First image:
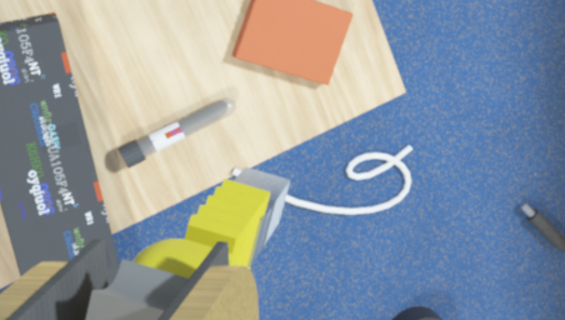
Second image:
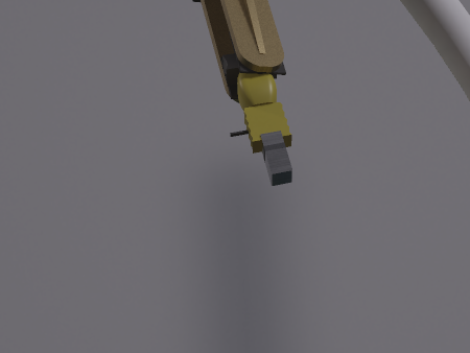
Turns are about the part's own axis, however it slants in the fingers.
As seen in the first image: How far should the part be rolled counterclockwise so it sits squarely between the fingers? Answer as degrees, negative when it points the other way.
16.2
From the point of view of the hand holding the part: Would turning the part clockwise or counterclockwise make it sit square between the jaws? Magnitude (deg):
counterclockwise, 16.2 degrees
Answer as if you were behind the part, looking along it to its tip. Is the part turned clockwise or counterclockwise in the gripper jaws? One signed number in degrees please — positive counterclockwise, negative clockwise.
-16.2
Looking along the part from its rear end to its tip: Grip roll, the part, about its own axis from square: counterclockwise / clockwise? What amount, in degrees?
clockwise, 16.2 degrees
